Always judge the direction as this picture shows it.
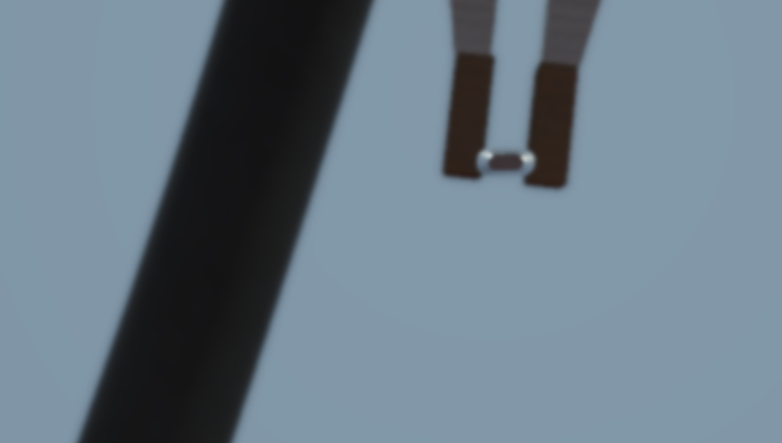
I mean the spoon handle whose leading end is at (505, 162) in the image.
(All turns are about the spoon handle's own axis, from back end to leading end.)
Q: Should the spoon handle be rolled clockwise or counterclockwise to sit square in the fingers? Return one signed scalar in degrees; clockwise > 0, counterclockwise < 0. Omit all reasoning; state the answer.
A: 8.1
